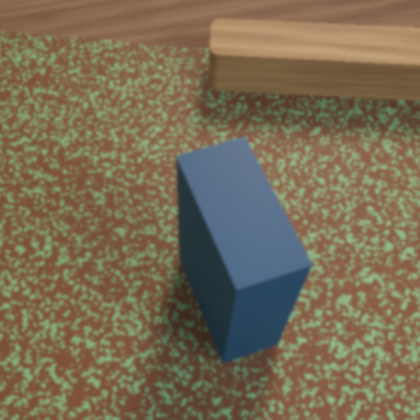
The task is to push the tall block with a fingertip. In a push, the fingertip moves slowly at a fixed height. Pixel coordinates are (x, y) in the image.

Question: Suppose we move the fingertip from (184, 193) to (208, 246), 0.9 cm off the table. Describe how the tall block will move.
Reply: It slides along with almost no turn.

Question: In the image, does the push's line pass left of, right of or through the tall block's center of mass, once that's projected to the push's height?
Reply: Through it

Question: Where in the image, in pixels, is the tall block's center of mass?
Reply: (232, 261)
